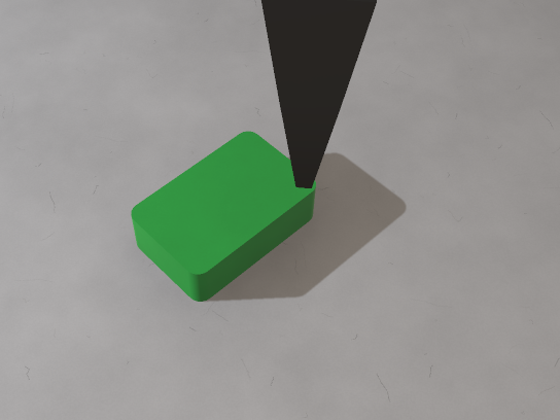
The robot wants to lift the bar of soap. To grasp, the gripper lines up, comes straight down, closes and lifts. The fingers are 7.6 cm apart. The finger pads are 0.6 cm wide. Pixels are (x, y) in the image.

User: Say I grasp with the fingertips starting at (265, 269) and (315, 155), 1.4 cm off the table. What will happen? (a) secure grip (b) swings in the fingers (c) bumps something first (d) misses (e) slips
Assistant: e
